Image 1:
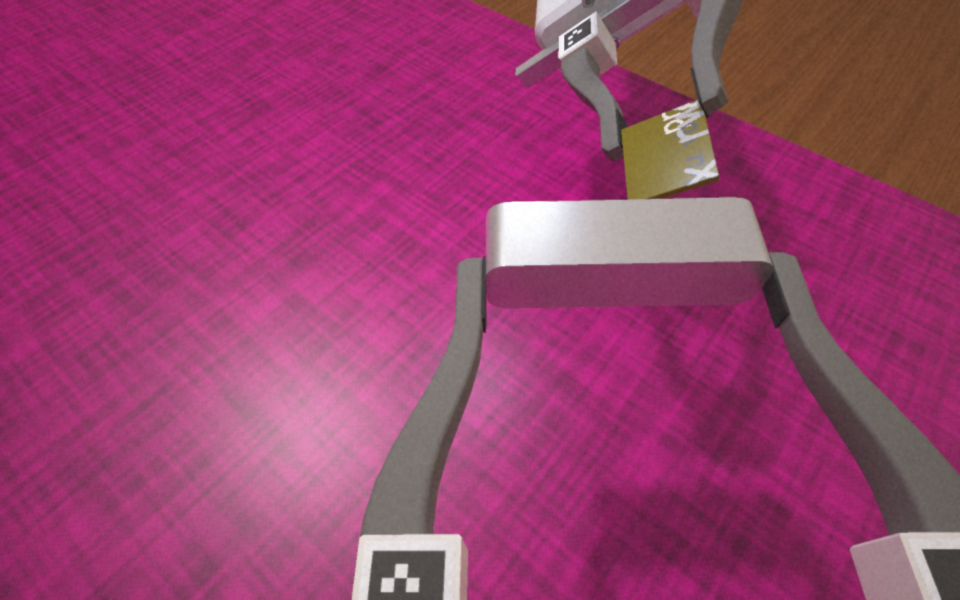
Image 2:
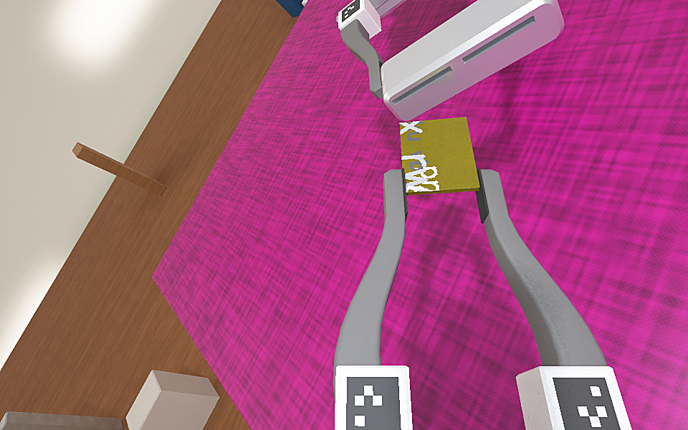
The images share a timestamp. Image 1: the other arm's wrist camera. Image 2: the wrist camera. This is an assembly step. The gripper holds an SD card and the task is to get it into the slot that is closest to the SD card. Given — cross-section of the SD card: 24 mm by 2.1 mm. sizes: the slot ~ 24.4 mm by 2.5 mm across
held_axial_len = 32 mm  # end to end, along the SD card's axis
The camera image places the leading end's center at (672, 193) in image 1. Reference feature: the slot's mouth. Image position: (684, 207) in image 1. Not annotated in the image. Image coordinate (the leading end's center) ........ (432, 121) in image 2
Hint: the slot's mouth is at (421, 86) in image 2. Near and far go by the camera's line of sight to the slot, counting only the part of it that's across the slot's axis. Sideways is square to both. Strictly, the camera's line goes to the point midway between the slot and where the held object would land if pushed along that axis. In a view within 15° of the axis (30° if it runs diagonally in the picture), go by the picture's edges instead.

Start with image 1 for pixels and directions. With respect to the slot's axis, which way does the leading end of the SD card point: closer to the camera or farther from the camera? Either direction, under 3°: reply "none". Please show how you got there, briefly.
Leading end at (672, 193)
30 mm back along its center line: (661, 121)
If it were straight, that would be at (655, 119)
The difference has a component of 3.4 px farther from the camera
At about 2.54 px/mm, that's 3.4 / 2.54 = 1.3 mm
Its tail end leans asin(1.3 / 30) = 2° that way, so its leading end points closer to the camera
Final answer: none
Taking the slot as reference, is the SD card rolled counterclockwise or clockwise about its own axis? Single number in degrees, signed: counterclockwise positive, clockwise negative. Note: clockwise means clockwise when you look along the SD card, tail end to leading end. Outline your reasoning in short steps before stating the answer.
Across its leading end, its midline runs from (629, 206) to (719, 178)
Matched to the slot, that would run from (627, 191) to (718, 194)
So it's rolled about 29° clockwise
Final answer: -29
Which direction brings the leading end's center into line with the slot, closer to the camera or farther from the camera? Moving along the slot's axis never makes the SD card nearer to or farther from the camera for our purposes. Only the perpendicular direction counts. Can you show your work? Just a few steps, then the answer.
Image 1: leading end at (672, 193), slot at (684, 207)
Image 2: leading end at (432, 121), slot at (421, 86)
Let g be the gap along the axis, d the offset away from image 1's camera, and s the offset to the right in image 1
s ≈ -1.9 mm
In image 1 it looks 4.5 mm out along the axis: 0.77 g - 0.63 d - 0.01 s = 4.5
In image 2 it looks 13.1 mm out along the axis: 0.6 g + 0.8 d - 0.04 s = 13.1
Solving: g = 11.9 mm, d = 7.4 mm
Final answer: Closer
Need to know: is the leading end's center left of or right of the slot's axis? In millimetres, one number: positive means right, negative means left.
-1.9
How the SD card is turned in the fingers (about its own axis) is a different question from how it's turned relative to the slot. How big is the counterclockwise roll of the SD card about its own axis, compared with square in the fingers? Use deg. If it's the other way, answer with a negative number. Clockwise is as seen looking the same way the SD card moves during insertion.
8
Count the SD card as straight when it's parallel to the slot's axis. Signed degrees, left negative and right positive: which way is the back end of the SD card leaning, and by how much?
+3°
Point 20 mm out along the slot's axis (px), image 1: (670, 150)
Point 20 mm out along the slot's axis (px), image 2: (428, 122)
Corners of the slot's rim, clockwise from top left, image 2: (391, 101), (449, 65), (452, 70), (395, 105)
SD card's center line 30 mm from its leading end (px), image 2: (440, 186)
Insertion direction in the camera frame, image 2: [-0.02, -0.81, 0.59]
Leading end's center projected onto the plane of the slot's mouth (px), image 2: (428, 101)
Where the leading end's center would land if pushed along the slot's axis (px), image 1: (680, 226)
